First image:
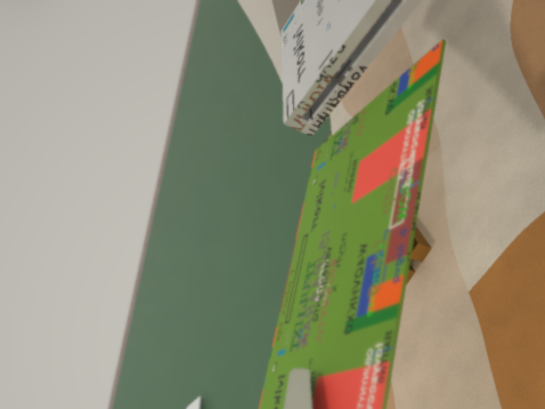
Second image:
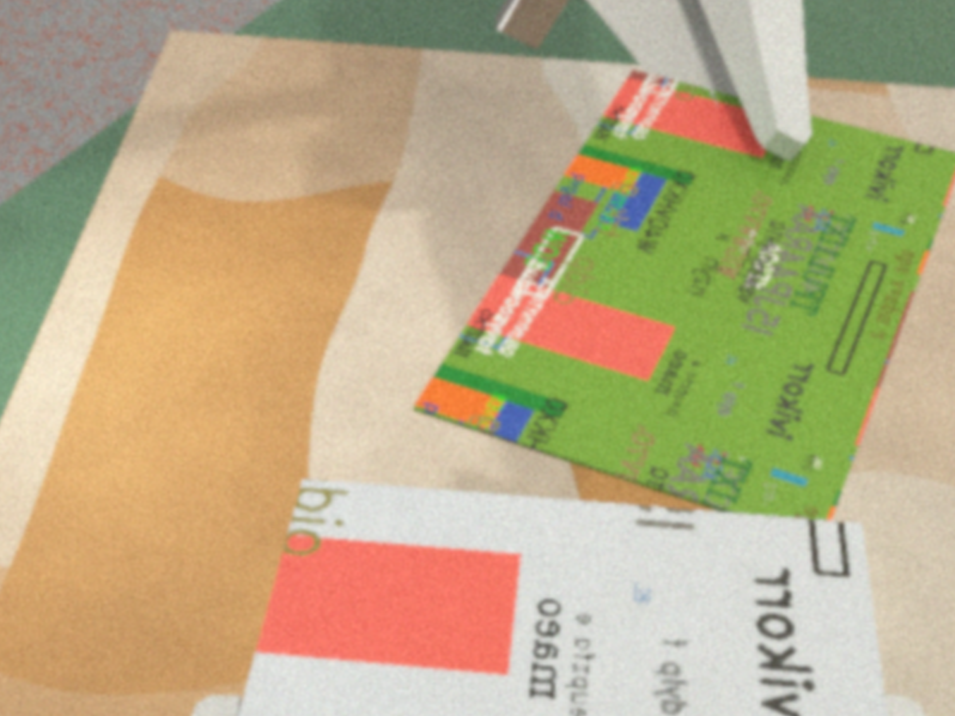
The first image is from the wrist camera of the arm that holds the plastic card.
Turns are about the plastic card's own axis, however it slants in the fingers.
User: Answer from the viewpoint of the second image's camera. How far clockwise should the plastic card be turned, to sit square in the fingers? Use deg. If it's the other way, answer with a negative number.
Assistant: 25

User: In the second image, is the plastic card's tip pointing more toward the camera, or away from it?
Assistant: Toward

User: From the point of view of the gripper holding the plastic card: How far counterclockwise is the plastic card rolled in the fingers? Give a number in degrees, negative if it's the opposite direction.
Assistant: -25

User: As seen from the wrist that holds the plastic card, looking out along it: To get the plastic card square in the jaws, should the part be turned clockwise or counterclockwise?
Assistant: Counterclockwise

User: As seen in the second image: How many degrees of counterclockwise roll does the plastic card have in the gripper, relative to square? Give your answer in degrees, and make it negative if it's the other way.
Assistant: 25
